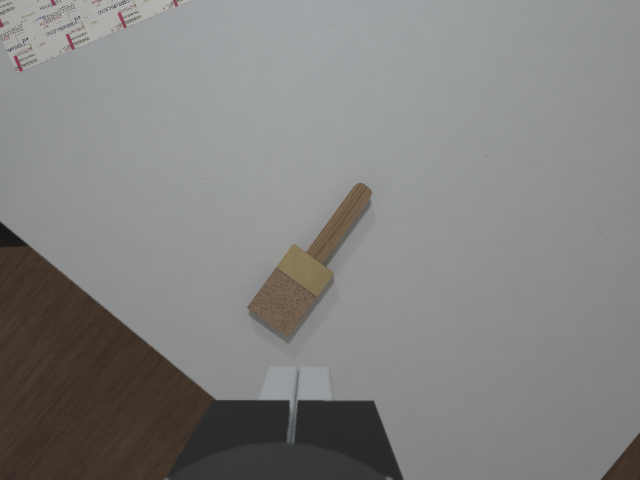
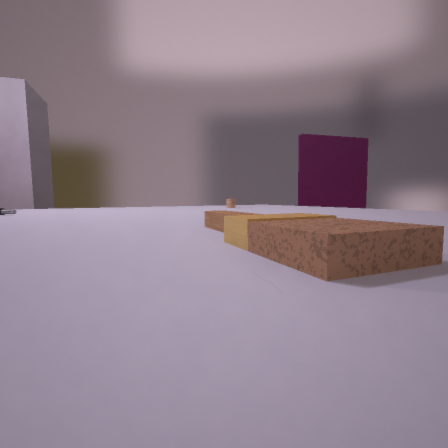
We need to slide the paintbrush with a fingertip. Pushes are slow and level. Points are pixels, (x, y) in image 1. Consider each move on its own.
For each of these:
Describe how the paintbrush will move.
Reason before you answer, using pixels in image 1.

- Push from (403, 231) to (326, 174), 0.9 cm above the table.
Center of mass: (308, 265)
Looking along the push, its line passes 7.6 cm right of the center of mass.
Pushing on the right turns it counterclockwise.
Answer: It slides, and turns counterclockwise by about 30° (seen from above).

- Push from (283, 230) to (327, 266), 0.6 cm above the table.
Center of mass: (308, 265)
Looking along the push, its line passes 1.0 cm left of the center of mass.
Pushing on the left turns it clockwise.
Answer: It slides, and turns clockwise by about 20° (seen from above).

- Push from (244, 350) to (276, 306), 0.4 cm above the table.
Center of mass: (308, 265)
Looking along the push, its line passes 0.2 cm left of the center of mass.
That leaves almost no lever to turn it.
Answer: It slides along with almost no turn.
